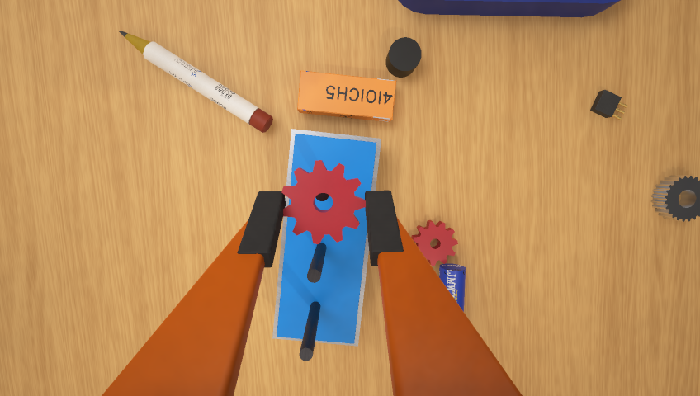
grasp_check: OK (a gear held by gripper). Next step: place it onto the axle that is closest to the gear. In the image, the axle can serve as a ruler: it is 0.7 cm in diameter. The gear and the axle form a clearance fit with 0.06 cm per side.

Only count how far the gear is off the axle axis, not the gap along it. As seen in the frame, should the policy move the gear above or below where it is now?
Above
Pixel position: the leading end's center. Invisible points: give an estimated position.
(324,200)
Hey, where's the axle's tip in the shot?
(322,194)
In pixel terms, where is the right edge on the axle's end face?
(329,194)
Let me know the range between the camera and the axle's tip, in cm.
17.1 cm
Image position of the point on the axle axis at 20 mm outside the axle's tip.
(319,197)
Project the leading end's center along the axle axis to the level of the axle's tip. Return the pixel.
(326,197)
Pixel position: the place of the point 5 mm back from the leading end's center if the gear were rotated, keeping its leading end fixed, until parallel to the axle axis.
(323,202)
